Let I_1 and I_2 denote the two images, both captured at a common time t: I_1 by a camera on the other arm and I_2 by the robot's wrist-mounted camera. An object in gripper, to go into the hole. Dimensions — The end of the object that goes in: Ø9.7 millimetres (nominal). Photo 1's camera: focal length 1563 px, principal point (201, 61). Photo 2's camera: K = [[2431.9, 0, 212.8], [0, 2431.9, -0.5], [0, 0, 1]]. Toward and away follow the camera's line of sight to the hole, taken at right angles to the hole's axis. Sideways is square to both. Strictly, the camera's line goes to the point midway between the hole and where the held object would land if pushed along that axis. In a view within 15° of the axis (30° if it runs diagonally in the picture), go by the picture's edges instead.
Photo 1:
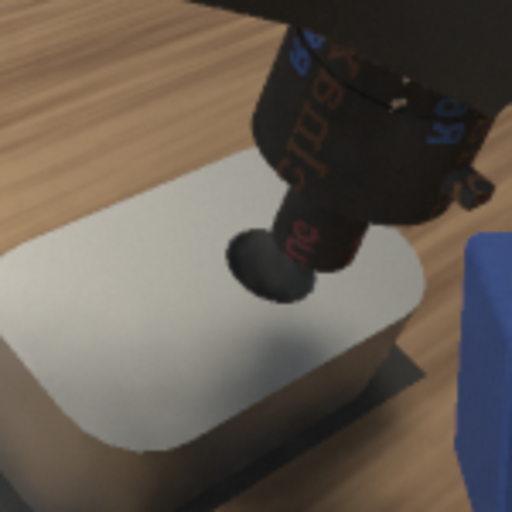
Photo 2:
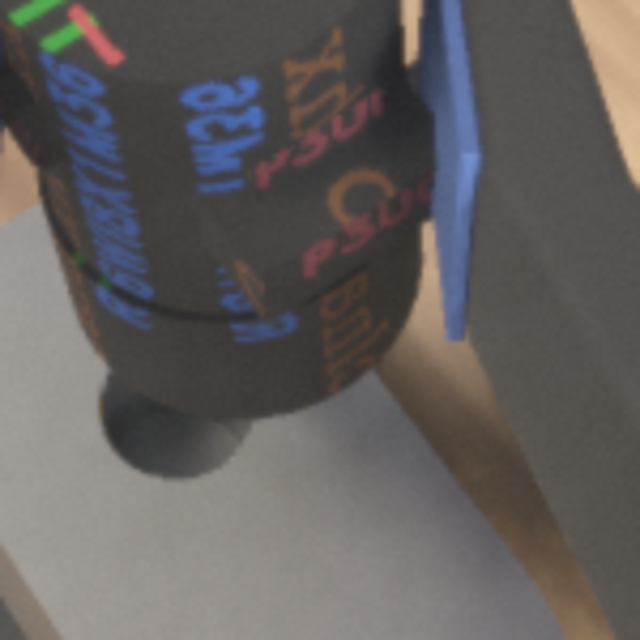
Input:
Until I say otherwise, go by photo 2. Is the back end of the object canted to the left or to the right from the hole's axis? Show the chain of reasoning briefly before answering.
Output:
Leading end at (260, 344)
30 mm back along its center line: (222, 121)
If it were straight, that would be at (268, 121)
The difference has a component of 46.4 px to the left
At about 17.15 px/mm, that's 46.4 / 17.15 = 2.7 mm
Its back end leans asin(2.7 / 30) = 5° that way, so its leading end points to the right
So: left
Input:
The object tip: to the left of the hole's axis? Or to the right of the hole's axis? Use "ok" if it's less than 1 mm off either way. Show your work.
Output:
Leading end at (260, 344), hole at (176, 406)
Gap along the axis ≈ 10.7 mm
Pushed straight in, it lands at (257, 408)
Its miss has a component of 81.3 px to the right
Scale that way ≈ 13.84 px/mm
Offset = 81.3 / 13.84 = 5.9 mm
So: right
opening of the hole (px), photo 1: (271, 265)
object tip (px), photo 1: (312, 243)
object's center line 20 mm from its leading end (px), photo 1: (377, 102)
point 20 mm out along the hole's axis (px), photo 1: (333, 145)
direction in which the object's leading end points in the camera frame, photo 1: [-0.30, 0.79, 0.54]
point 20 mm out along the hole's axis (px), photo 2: (172, 280)
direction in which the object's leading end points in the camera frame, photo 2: [0.09, 0.55, 0.83]
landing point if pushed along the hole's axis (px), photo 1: (279, 304)
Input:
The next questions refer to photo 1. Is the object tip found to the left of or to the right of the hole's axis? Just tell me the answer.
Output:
right
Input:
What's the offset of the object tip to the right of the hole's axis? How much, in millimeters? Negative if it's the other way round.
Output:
2.9
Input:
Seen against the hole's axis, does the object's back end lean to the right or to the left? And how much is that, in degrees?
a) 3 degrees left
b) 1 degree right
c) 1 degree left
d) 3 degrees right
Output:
a
